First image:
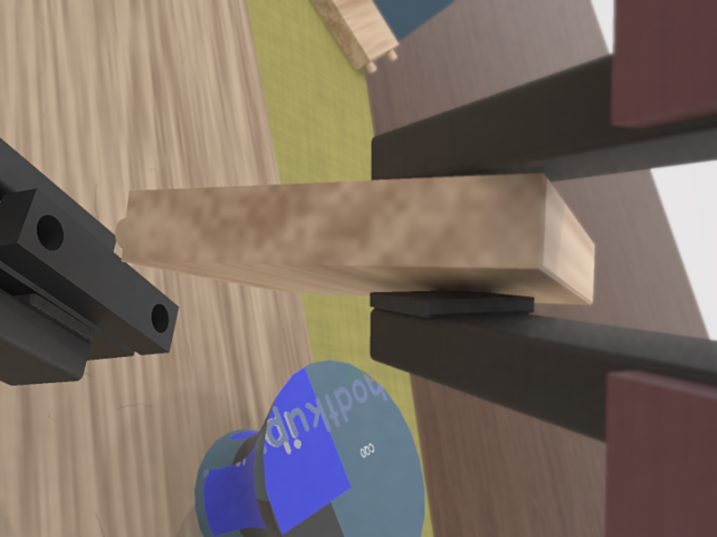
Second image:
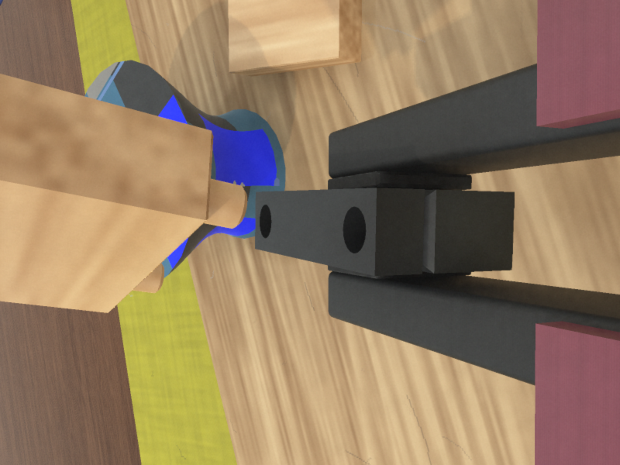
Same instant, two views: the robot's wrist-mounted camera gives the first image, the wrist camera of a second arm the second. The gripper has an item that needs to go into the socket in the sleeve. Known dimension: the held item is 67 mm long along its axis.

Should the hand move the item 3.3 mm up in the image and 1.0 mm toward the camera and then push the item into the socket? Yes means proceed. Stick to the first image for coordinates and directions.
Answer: No. That move goes the wrong way. Swing the item's back end 7° up in the image and 8° away from the camera, pivoting on its tip. Turn it 22° clockwise, as seen from its back end. Move the item 3.3 mm down in the image and 1.0 mm toward the camera. Then push it straight in.

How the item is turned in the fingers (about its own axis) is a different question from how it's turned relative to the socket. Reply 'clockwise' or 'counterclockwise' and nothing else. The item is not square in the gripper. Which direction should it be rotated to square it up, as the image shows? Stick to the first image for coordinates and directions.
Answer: counterclockwise

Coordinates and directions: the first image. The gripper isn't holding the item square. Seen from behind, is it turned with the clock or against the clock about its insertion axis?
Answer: It's turned with the clock.
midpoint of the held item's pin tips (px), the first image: (191, 250)
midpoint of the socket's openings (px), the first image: (111, 279)
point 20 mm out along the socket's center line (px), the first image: (204, 267)
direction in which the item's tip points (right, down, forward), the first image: [-0.90, -0.02, 0.43]
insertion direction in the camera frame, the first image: [-0.94, 0.12, 0.31]
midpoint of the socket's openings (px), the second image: (302, 225)
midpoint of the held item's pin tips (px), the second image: (194, 248)
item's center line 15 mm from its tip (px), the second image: (84, 229)
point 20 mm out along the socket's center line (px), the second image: (174, 225)
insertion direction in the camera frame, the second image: [0.91, -0.01, 0.42]
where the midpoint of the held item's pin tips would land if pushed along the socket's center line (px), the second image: (305, 246)
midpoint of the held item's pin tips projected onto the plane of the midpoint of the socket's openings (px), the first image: (111, 262)
